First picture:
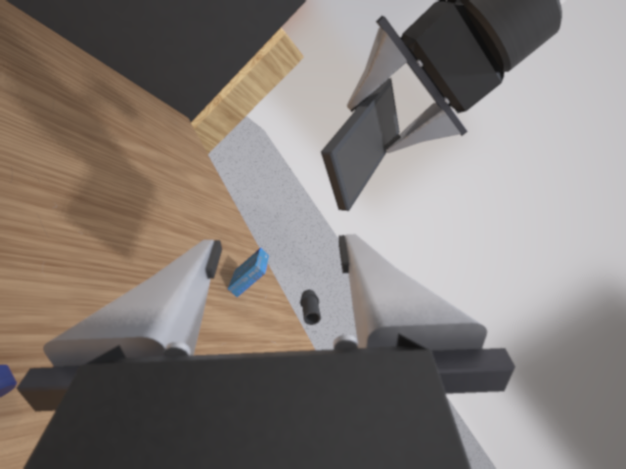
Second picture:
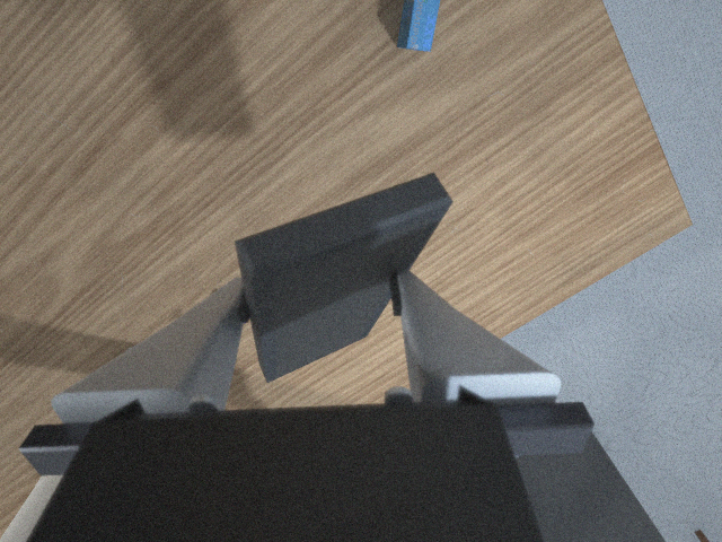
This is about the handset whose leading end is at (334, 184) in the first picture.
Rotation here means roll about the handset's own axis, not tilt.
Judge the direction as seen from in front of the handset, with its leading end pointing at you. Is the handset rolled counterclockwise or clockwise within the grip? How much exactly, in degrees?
Clockwise, 25.2 degrees
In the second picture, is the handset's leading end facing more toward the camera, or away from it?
Away
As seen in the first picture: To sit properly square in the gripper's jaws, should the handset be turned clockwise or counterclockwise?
Counterclockwise
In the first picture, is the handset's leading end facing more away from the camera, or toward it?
Toward
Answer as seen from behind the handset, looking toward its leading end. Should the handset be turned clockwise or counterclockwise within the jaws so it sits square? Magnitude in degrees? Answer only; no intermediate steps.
Clockwise, 25.2 degrees
